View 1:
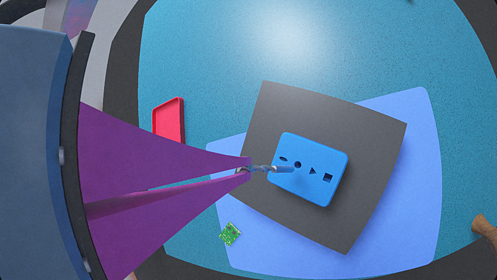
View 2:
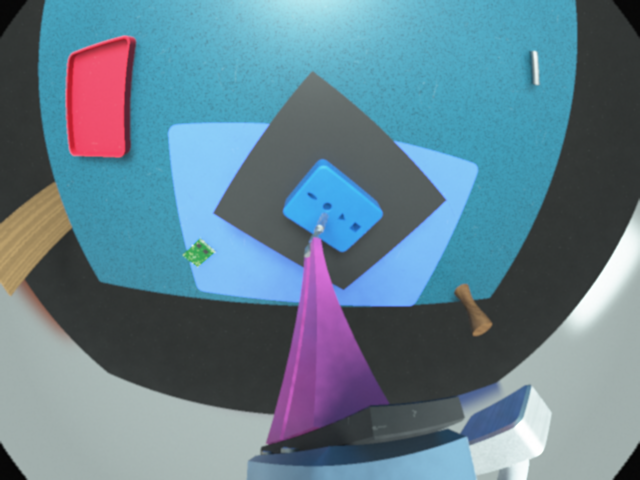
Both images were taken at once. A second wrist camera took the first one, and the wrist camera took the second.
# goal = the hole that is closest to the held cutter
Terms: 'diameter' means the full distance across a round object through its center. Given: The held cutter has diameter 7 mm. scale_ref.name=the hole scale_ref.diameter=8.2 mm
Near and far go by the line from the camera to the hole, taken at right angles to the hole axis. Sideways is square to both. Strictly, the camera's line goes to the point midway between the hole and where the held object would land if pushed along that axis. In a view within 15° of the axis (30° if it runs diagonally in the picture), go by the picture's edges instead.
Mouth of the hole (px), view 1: [297, 165]
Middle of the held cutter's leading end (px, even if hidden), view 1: [291, 169]
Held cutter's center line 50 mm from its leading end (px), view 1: [262, 168]
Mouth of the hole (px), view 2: [327, 207]
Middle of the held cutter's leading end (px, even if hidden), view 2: [324, 216]
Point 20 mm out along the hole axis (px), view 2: [328, 217]
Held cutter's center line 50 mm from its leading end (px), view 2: [316, 237]
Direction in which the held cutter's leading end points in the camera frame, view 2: [0.14, -0.40, 0.91]
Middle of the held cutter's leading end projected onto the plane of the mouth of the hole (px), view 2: [324, 208]
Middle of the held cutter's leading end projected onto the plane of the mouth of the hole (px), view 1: [295, 167]
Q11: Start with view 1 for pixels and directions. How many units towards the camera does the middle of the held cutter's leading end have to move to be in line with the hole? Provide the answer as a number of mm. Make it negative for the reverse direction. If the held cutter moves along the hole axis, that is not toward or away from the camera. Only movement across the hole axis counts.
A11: 3.4
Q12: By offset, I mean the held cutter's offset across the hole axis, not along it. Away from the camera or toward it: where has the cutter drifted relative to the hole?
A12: Away from it
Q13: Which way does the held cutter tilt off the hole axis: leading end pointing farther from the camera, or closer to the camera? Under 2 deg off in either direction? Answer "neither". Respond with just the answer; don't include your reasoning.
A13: Closer
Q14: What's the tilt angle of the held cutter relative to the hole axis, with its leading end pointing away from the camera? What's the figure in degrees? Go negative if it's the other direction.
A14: -8
